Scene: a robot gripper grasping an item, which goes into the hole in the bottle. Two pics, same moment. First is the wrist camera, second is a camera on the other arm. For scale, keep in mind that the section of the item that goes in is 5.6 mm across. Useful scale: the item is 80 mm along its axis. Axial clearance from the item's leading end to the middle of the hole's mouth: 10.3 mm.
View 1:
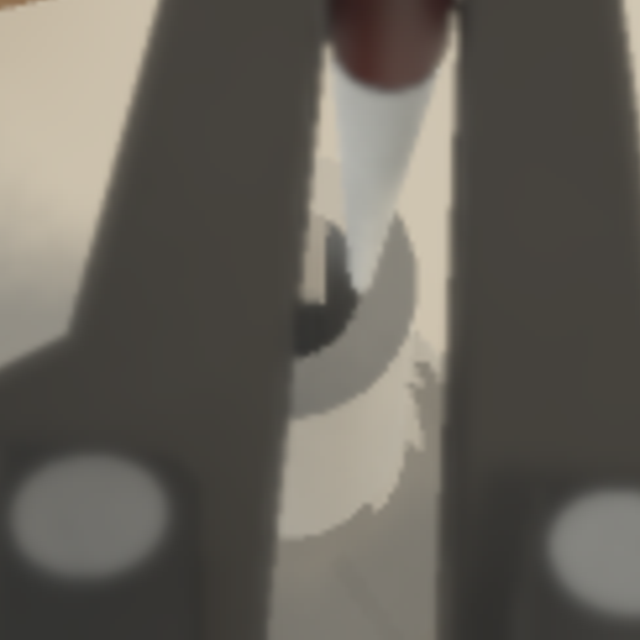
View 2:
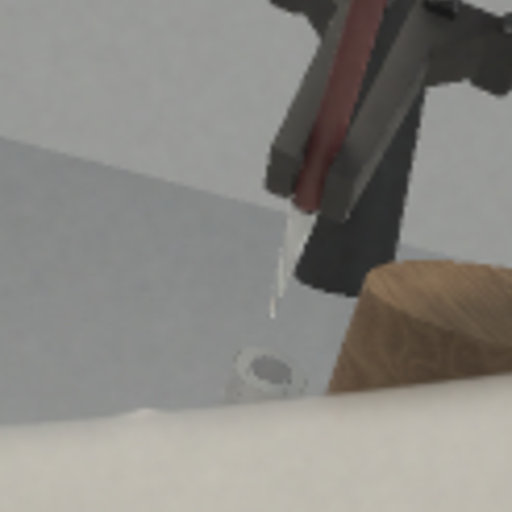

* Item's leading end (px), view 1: (361, 281)
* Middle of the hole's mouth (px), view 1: (284, 282)
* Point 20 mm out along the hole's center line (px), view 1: (282, 165)
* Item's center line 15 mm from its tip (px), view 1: (374, 161)
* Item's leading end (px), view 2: (270, 315)
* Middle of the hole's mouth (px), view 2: (271, 369)
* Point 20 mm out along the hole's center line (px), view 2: (301, 292)
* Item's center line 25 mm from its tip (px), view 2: (301, 218)
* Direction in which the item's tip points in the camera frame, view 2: [-0.15, 0.81, 0.57]
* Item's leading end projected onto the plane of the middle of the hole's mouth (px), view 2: (255, 354)
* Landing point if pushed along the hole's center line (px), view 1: (358, 336)
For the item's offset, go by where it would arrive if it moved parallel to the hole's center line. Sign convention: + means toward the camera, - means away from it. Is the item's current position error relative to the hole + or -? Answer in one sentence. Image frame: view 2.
The error is -.
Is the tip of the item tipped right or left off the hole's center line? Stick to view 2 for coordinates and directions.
Right
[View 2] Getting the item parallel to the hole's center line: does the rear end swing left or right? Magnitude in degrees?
2 deg right
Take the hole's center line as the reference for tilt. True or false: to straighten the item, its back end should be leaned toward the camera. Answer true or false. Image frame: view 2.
false
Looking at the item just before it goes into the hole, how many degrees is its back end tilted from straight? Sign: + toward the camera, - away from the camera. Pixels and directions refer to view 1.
-6°
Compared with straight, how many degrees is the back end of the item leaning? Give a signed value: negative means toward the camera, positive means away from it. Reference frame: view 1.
+6°
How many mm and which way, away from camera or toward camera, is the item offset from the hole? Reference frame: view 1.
3.1 mm toward the camera.
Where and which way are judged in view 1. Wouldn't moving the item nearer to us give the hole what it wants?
No
